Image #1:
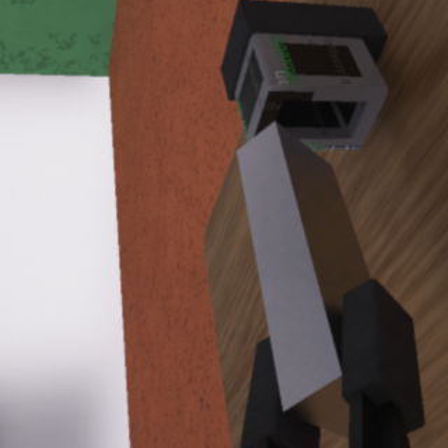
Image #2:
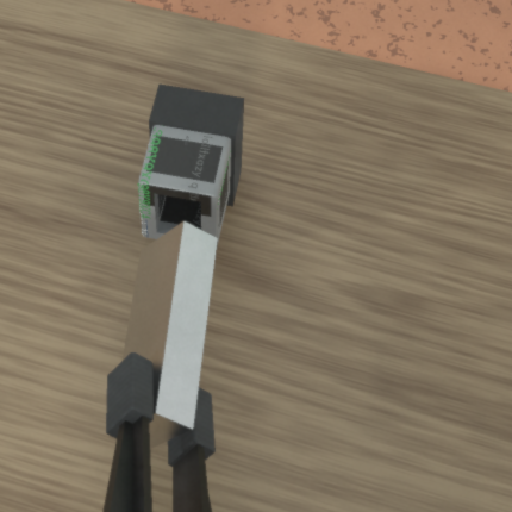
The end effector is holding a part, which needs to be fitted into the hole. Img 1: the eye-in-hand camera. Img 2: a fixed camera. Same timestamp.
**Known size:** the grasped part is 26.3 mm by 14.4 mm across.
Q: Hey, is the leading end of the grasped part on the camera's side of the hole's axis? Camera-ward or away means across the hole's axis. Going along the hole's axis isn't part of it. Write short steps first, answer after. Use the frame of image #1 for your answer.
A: Image #1: tip at [285, 158], hole at [318, 120]
Image #2: tip at [178, 244], hole at [178, 217]
Let g be the gap along the axis, d the offset away from image #1's camera, and s the offset to the right in image #1
s ≈ -13.3 mm
In image #1 it looks 6.8 mm out along the axis: 0.76 g + 0.64 d + 0.03 s = 6.8
In image #2 it looks 2.4 mm across the axis (right is positive): -0.8 d + 0.6 s = 2.4
Solving: g = 20.4 mm, d = -13.0 mm
So: yes
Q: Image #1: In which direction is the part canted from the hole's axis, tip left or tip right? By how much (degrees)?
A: right, 2°
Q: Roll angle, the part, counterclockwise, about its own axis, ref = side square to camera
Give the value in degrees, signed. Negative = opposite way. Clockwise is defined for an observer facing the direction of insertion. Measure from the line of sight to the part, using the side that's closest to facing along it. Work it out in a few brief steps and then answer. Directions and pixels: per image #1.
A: Across its tip, its midline runs from [267, 172] to [304, 144]
Square to the camera, that would run from [261, 165] to [309, 152]
So it's rolled about 29° counterclockwise
So: 29
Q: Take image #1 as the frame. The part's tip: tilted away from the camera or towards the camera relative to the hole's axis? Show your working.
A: If it were straight, the part would be seen about 52° from end-on
It's seen about 45° from end-on
Its rear end leans 52 - 45 = 7° towards the camera, so its tip points away from the camera
So: away
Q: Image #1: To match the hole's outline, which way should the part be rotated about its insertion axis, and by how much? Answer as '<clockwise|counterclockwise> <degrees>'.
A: counterclockwise 36
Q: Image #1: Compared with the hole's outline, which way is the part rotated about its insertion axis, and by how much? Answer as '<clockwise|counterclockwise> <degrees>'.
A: clockwise 36
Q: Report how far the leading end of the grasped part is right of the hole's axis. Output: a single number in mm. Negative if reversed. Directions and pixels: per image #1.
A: -13.3
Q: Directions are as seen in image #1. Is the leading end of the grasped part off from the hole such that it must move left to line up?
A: no
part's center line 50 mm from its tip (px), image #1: [326, 314]
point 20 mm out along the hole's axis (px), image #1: [337, 168]
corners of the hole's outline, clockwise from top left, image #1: [282, 100], [368, 101], [351, 138], [269, 139]
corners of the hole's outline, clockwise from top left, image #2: [153, 193], [201, 201], [201, 240], [156, 232]
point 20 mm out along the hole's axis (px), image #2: [166, 264]
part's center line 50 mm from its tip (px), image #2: [159, 371]
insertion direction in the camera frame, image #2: [0.22, -0.84, 0.50]
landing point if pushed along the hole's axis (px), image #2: [190, 195]
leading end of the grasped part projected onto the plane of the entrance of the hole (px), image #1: [270, 109]
